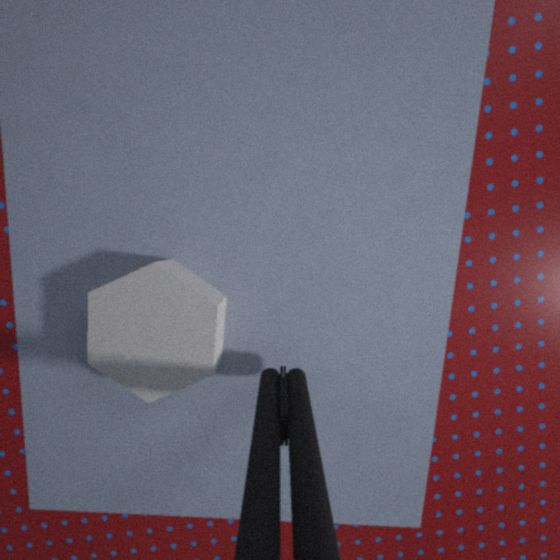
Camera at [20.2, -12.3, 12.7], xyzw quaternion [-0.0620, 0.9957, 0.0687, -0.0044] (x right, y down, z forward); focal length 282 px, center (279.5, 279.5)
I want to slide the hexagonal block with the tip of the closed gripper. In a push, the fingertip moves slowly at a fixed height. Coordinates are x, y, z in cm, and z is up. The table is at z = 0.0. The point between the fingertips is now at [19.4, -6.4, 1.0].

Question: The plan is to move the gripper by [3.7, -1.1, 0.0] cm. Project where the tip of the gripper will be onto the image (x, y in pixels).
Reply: [200, 343]

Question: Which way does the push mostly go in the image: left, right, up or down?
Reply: left

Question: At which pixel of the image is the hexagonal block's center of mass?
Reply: [161, 327]

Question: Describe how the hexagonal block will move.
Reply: It slides along with almost no turn.

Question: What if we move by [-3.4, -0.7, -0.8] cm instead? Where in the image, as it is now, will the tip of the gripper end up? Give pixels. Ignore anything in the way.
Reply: [357, 365]
